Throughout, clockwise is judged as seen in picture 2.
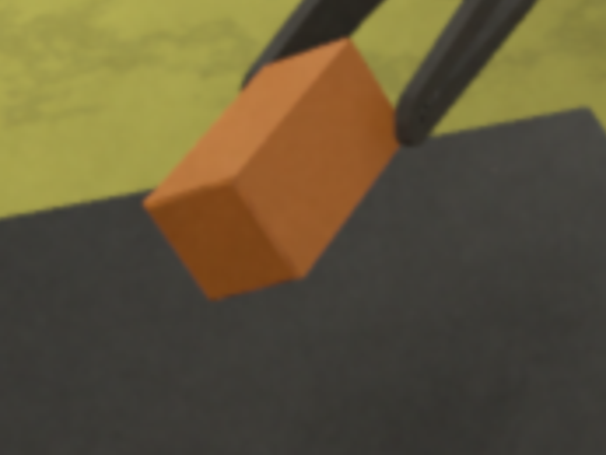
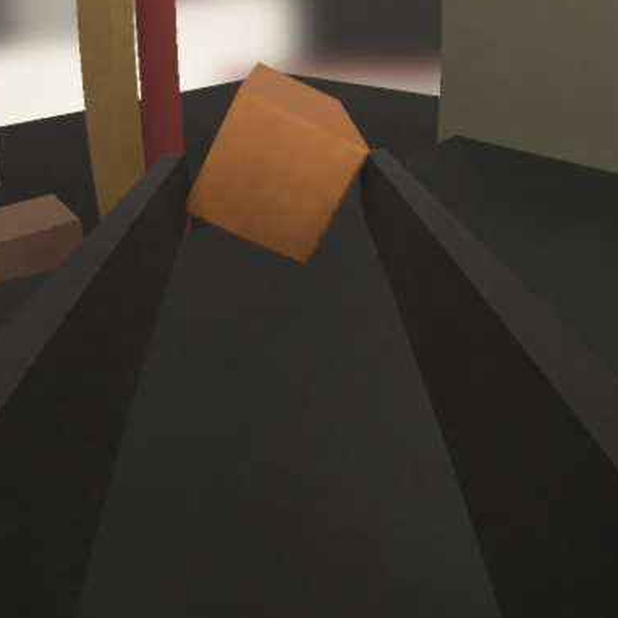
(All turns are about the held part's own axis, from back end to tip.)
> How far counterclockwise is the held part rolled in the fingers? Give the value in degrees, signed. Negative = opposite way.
-27
